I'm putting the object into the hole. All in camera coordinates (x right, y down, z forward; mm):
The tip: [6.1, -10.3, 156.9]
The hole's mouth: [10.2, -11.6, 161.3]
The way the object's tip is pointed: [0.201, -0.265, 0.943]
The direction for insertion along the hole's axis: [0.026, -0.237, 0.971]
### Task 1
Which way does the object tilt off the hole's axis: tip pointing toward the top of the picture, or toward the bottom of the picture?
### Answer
Up
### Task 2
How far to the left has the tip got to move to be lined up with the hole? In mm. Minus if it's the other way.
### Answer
-4.0
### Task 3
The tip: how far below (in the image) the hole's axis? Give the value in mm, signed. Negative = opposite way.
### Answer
0.2
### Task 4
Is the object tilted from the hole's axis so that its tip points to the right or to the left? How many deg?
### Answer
10° right
